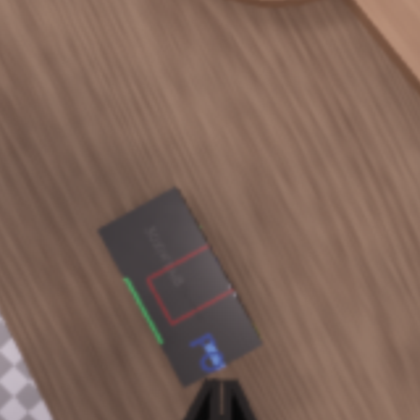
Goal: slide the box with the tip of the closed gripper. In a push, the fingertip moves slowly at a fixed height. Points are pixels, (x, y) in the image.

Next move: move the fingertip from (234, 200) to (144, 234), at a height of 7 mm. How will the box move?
It slides, and turns counterclockwise by about 45° (seen from above).
